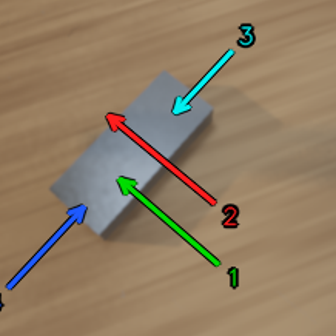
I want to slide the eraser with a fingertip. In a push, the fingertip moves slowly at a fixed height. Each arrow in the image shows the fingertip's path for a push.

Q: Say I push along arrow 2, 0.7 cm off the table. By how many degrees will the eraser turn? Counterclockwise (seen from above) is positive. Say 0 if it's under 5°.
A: 51
